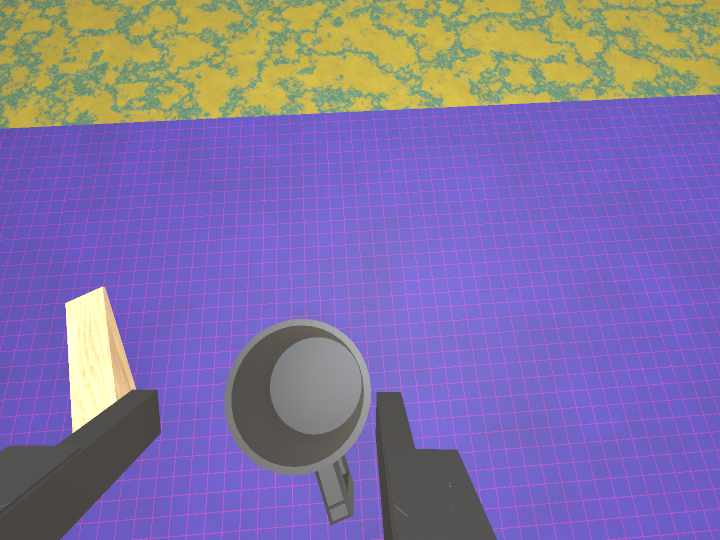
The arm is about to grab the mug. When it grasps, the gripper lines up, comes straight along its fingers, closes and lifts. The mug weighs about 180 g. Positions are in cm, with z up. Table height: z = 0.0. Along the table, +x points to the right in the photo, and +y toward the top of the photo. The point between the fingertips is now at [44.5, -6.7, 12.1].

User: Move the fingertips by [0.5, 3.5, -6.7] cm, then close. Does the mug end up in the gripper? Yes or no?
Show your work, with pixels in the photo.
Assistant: Open fingertips: [244, 332] and [376, 334]
Their height above the table: 5.5 cm
Way in: clear.
The fingers overlap it by 2.9 cm from their tips.
Width at the pads: 6.7 cm
Once gripped, the pads press on it about 20° from head-on.
Weight: about 180 g
Center of mass: [313, 395]
The pads can hold that.
Answer: Yes

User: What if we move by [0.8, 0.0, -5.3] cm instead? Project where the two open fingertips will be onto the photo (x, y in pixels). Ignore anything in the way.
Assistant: [236, 397] and [385, 398]

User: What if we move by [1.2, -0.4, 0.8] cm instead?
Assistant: [179, 426] and [412, 428]

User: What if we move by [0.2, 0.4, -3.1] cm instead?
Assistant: [206, 391] and [376, 393]
